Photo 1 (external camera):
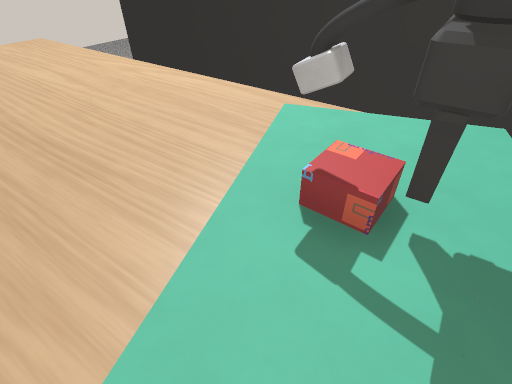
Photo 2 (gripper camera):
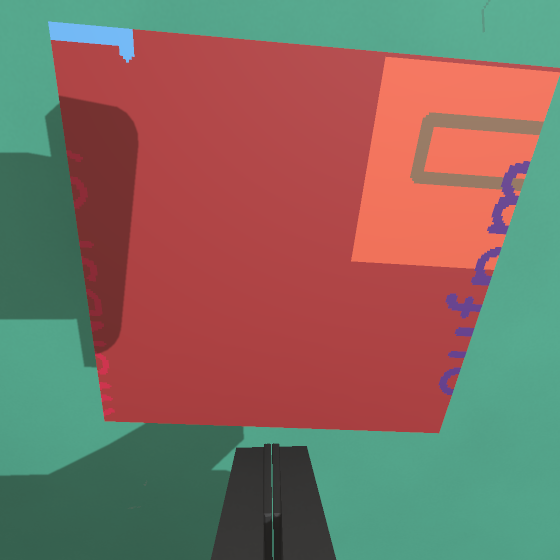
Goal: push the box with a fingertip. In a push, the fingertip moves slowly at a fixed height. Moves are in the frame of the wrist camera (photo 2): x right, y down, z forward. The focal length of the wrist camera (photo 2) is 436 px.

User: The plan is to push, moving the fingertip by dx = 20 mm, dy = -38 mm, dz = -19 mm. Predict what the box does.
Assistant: It slides, and turns counterclockwise by about 20° (seen from above).
